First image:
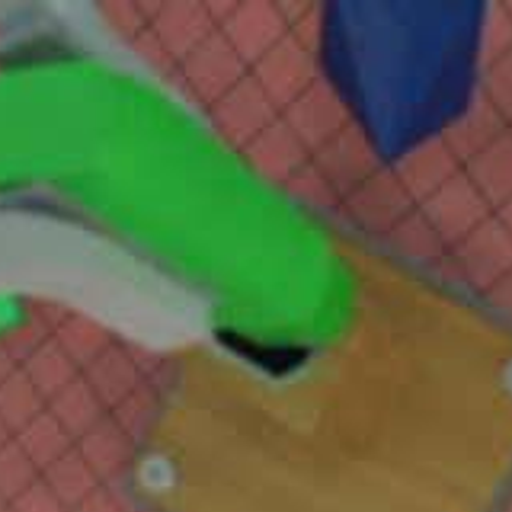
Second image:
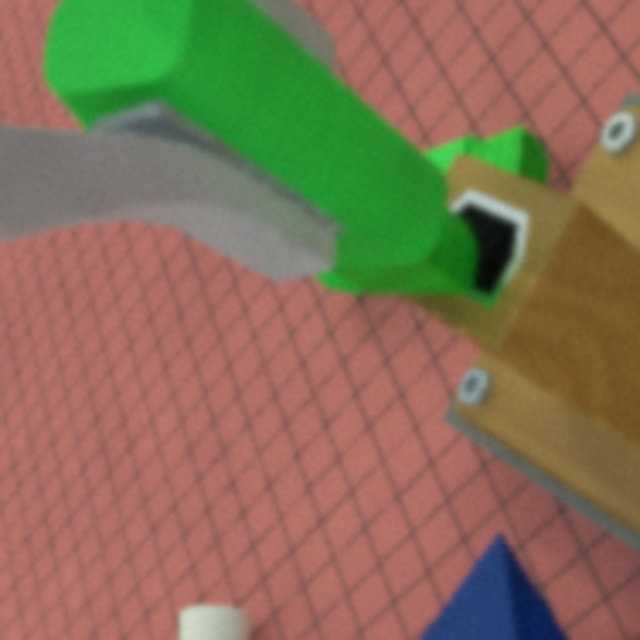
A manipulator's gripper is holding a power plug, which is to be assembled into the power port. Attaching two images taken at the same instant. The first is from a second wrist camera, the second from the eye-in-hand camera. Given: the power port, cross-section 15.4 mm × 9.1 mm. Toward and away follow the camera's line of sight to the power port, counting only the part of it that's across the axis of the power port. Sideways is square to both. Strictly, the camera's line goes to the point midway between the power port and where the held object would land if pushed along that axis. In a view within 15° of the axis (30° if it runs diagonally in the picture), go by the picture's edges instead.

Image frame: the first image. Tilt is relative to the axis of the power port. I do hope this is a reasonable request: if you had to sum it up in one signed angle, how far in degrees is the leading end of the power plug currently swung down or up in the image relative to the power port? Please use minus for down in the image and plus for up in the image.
-7°
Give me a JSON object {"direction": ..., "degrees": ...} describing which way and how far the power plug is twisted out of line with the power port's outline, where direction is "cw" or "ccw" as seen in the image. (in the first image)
{"direction": "ccw", "degrees": 24}
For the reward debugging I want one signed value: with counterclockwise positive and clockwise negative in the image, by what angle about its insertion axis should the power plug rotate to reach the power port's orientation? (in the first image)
-24°
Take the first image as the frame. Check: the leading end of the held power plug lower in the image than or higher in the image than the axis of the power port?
Higher
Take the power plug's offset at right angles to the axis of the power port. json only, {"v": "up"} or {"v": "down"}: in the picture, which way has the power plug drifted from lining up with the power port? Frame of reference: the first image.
{"v": "up"}
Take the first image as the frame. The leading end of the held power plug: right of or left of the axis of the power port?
Right
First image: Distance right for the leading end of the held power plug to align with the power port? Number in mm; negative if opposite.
-6.0
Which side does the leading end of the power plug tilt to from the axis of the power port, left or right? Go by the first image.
Right
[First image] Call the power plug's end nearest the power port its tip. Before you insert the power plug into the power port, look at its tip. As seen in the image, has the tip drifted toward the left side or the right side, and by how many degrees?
The right side, 12 degrees
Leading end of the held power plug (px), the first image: [299, 312]
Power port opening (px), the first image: [262, 330]
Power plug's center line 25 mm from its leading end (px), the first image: [199, 241]
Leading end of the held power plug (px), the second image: [426, 260]
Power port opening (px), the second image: [474, 245]
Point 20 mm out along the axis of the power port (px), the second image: [361, 162]
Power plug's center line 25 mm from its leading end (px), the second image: [307, 173]
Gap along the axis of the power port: 2.1 mm
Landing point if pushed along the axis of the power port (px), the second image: [437, 268]
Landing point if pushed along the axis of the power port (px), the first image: [303, 316]
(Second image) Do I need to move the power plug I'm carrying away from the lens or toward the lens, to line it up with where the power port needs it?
I need to move it toward the lens.
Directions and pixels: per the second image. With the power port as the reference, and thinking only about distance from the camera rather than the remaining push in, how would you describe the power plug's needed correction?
Closer to the camera
